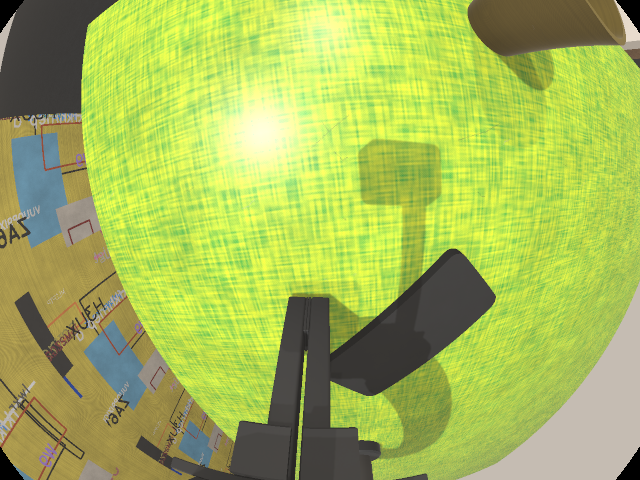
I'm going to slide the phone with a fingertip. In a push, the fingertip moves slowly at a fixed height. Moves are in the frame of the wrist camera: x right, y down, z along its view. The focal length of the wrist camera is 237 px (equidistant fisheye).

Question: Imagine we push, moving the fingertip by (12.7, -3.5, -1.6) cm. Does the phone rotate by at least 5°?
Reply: Yes
